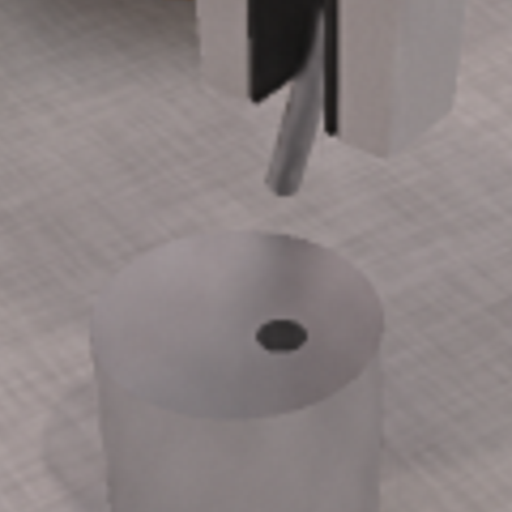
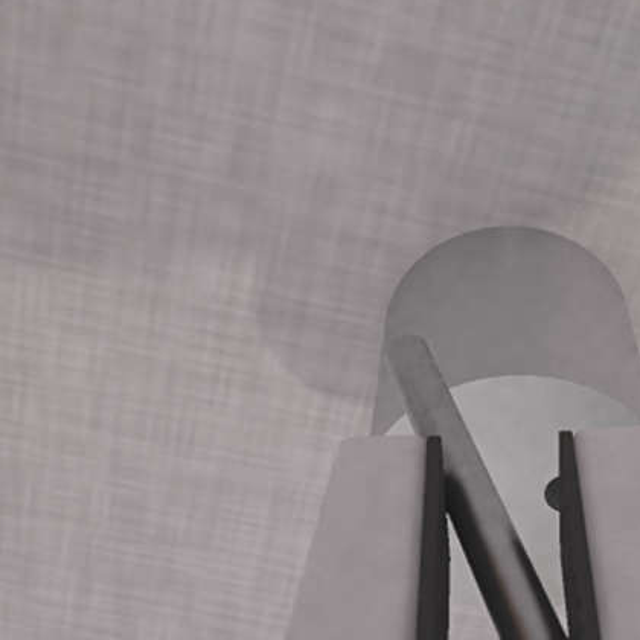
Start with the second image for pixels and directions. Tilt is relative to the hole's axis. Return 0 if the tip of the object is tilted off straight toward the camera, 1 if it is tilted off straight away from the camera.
0
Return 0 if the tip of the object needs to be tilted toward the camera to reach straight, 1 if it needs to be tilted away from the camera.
1
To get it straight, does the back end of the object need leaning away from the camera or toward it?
Toward the camera
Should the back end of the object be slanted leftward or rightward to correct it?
It should be slanted leftward.
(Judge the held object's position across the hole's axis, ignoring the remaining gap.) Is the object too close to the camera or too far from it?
Too close
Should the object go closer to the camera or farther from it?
Farther
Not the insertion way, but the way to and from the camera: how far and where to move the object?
20 mm farther from the camera
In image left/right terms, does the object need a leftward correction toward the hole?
No
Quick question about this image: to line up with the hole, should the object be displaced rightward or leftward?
It should be displaced rightward.
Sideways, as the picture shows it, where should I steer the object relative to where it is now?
Further right
